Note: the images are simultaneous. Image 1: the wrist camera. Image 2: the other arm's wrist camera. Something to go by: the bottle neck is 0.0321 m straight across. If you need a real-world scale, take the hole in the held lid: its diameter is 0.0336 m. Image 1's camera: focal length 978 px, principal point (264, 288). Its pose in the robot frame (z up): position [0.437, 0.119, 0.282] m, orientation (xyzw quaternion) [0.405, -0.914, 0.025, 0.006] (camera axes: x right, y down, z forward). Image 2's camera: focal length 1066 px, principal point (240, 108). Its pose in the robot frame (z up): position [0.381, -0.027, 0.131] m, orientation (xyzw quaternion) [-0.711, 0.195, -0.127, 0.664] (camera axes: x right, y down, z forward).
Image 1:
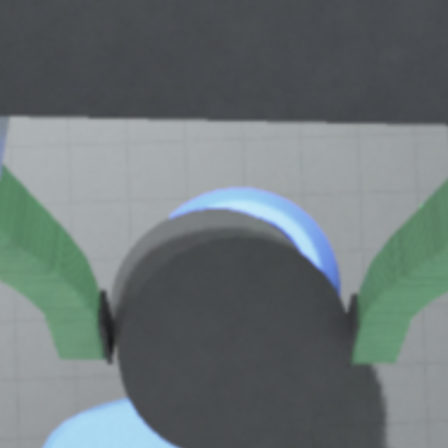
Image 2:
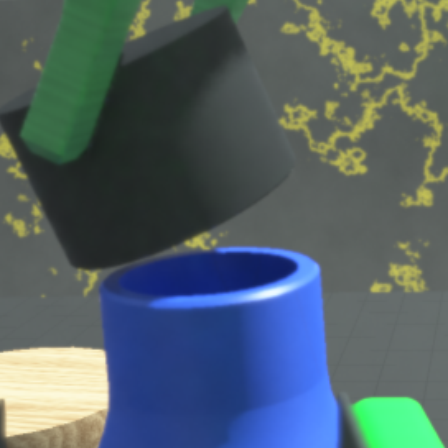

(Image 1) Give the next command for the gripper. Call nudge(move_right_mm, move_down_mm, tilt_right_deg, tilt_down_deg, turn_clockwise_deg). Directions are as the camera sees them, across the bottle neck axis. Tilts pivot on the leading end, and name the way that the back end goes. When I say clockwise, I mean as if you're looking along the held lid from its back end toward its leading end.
nudge(5.2, -5.0, -10, -17, 0)

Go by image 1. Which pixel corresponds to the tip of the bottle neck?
(241, 282)

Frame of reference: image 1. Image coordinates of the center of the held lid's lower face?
(212, 307)

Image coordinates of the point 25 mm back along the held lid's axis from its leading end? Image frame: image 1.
(237, 351)

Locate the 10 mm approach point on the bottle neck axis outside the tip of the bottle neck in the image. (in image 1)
(241, 279)

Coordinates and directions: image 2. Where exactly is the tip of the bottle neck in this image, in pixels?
(209, 272)

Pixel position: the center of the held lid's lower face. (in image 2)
(183, 208)

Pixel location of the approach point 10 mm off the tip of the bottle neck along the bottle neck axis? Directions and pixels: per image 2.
(203, 204)

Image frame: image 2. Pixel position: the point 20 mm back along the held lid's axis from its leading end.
(127, 89)

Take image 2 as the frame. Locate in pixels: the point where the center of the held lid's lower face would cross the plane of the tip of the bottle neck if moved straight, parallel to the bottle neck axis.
(187, 263)

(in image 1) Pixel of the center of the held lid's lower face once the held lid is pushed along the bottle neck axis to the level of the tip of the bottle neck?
(213, 308)
